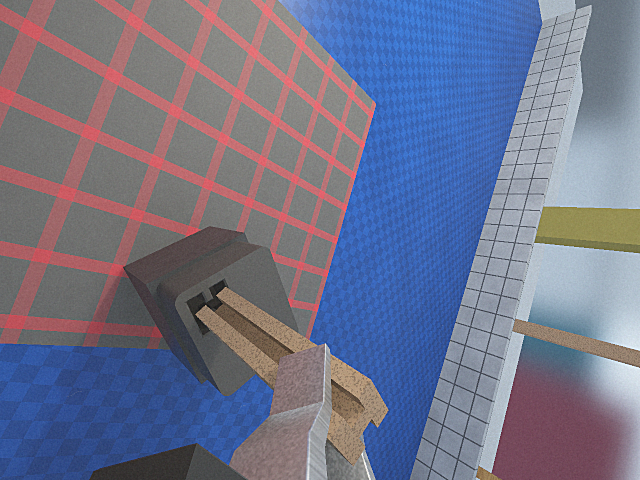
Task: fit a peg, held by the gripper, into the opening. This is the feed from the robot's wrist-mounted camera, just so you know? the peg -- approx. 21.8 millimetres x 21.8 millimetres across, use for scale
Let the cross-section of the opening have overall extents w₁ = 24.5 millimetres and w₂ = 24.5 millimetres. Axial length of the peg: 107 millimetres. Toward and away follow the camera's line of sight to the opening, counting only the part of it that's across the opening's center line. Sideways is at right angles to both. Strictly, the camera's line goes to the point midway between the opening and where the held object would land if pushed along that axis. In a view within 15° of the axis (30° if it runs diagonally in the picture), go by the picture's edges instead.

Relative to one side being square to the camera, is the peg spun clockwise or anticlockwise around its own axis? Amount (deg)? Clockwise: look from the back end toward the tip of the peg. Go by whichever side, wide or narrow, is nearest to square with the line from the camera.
8 degrees clockwise

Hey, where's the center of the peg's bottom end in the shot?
(221,312)

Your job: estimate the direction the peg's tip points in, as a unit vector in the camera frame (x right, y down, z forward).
[-0.67, -0.18, 0.73]

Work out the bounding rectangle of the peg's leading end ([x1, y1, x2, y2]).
[197, 286, 242, 337]

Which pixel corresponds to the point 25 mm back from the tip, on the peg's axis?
(242,328)

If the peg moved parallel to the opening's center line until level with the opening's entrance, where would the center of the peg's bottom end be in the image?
(214,307)

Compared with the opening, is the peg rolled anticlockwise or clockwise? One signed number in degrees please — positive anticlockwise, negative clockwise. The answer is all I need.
14

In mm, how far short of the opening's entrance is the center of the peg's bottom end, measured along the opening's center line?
9.8 mm

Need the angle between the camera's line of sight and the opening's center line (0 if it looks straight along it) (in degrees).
31

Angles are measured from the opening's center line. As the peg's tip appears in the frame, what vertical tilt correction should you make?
Tip tilted down

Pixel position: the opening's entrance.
(213,307)

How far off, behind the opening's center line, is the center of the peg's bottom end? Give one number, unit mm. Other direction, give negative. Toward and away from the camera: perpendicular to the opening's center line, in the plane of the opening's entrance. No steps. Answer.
0.1

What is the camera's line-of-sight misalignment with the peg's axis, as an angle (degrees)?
34

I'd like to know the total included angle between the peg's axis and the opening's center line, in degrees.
4
